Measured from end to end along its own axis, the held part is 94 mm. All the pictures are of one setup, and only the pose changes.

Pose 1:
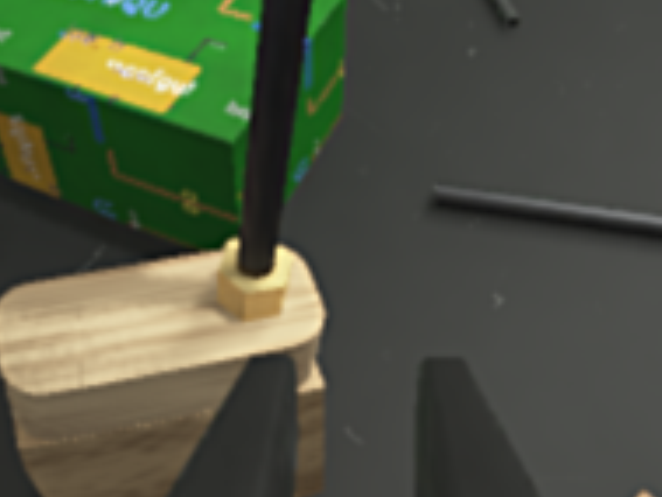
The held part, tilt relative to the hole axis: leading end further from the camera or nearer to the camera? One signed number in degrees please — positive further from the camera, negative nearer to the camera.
0

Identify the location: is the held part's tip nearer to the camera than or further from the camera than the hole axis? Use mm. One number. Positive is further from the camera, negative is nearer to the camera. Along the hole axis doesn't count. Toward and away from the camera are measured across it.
0.0

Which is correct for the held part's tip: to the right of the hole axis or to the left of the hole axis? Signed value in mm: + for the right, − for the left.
0.0

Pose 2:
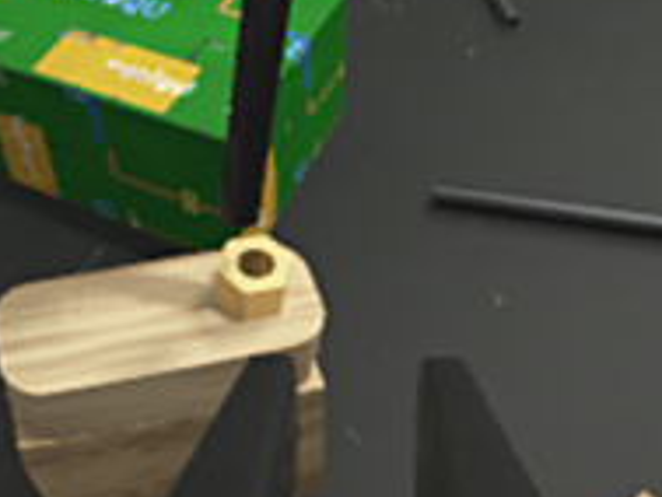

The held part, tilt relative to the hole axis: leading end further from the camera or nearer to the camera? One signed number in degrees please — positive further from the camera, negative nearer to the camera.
-3

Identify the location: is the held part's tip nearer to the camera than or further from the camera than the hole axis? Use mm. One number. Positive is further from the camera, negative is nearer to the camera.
-1.0

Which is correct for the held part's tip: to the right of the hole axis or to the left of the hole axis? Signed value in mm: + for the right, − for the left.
-4.5

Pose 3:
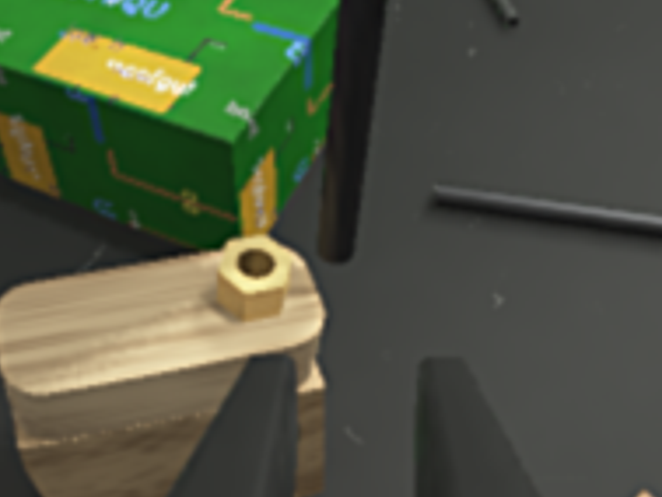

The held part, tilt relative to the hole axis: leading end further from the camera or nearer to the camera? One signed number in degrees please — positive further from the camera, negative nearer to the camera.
2

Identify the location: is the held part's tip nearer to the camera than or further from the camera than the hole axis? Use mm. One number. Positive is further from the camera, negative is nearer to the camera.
7.5

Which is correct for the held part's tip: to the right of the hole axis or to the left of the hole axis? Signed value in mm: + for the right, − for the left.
17.4

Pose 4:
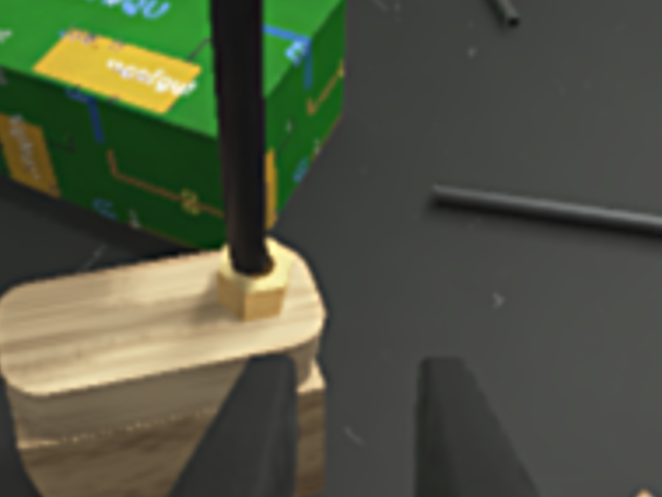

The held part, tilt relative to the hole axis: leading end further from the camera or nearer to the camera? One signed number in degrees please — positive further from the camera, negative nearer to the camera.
7

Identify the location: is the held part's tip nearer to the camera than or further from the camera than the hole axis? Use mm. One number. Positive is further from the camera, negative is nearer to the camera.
-3.6

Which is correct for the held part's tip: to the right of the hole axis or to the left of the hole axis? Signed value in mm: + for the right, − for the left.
-1.6

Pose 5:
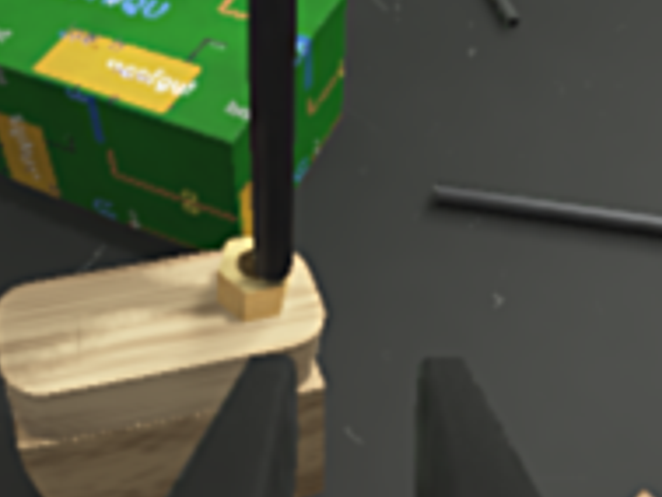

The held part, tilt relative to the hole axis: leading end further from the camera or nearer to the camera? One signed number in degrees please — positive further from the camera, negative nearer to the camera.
-1

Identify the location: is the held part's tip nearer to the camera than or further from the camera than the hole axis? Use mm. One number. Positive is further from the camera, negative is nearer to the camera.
-2.3

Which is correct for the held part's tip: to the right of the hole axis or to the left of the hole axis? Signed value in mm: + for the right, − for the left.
4.0

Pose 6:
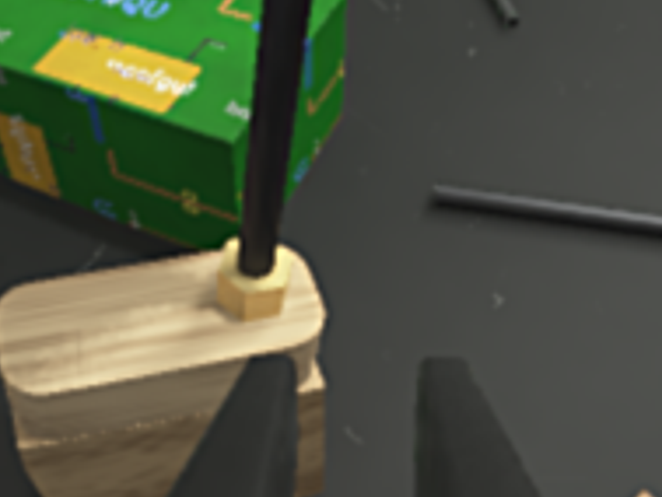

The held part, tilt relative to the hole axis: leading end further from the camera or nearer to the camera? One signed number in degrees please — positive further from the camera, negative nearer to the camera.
0

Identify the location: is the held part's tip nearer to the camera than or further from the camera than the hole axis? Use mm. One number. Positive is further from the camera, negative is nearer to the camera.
0.0

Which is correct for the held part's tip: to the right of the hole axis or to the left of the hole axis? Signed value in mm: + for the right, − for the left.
0.0
